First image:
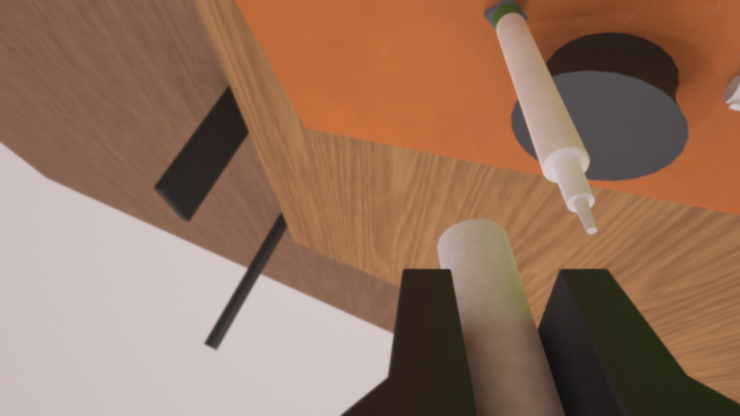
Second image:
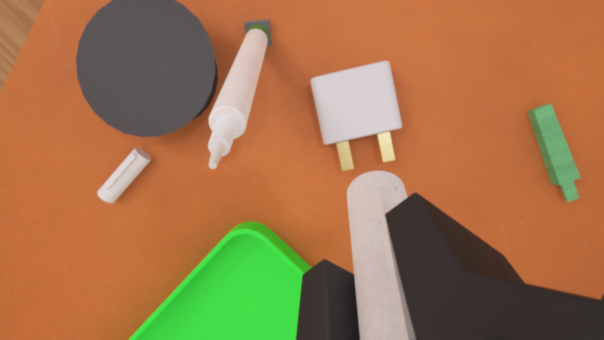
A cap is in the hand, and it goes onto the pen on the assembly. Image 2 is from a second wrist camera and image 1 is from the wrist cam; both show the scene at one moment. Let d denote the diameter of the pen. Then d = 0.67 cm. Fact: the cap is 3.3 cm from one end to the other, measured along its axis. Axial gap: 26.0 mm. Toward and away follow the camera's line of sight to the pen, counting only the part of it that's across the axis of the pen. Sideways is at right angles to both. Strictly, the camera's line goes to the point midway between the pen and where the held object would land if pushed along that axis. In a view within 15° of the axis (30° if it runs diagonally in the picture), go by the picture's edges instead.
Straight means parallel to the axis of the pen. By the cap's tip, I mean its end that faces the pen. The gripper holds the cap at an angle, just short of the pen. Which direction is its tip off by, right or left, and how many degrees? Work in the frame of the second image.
Right, 2 degrees
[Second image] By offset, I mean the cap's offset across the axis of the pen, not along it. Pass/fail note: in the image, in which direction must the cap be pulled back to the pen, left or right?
Left
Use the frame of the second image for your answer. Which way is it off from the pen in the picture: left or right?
Right
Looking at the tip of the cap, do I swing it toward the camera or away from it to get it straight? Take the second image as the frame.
Away
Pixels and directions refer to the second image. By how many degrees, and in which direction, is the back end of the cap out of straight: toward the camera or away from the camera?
4°, away from the camera
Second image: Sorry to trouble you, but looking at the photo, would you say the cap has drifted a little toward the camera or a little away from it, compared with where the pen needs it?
toward
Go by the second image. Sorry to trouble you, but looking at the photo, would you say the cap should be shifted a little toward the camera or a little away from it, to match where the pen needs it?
away
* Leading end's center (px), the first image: (472, 243)
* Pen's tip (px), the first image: (591, 230)
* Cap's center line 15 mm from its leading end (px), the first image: (492, 327)
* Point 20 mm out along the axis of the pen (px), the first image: (621, 306)
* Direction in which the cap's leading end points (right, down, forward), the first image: [0.00, -0.66, 0.75]
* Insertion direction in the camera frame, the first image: [0.07, -0.67, 0.74]
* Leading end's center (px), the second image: (375, 192)
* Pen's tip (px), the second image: (212, 165)
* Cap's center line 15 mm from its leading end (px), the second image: (387, 257)
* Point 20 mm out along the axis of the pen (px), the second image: (194, 217)
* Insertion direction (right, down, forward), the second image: [-0.01, -0.56, 0.83]
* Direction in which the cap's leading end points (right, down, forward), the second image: [0.03, -0.61, 0.79]
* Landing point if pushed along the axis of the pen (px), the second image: (357, 126)
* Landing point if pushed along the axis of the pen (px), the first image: (459, 145)
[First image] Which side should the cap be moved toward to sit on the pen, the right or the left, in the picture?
right
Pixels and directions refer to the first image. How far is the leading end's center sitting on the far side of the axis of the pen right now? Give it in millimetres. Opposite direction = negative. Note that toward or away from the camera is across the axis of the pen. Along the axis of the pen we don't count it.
-32.0
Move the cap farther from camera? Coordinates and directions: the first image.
Yes
